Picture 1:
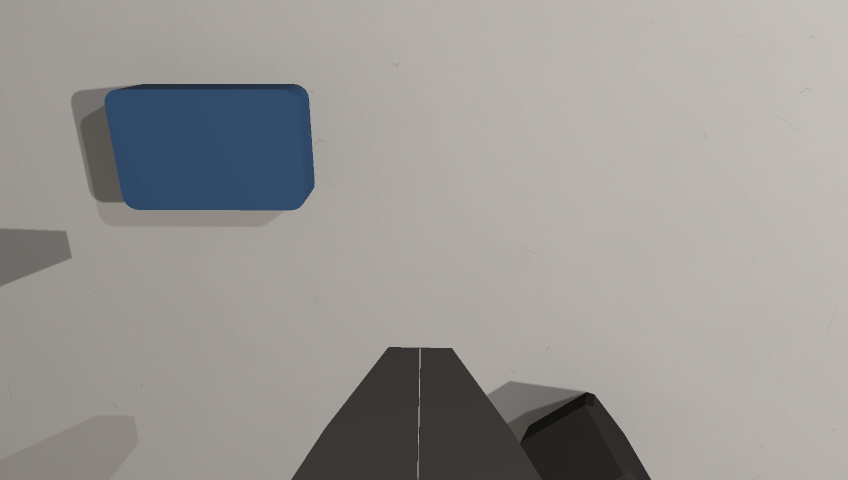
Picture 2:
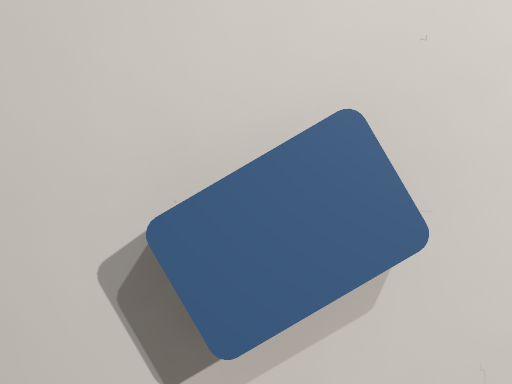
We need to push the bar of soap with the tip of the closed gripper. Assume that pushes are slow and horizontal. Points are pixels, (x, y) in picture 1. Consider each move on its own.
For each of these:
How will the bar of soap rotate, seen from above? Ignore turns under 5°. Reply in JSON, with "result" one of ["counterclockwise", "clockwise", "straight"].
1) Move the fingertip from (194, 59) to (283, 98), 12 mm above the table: {"result": "clockwise"}
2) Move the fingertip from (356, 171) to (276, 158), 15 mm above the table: {"result": "straight"}
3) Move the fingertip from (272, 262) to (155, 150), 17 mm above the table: {"result": "clockwise"}
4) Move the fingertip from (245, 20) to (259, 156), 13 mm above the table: {"result": "clockwise"}
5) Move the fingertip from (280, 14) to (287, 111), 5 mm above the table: {"result": "clockwise"}
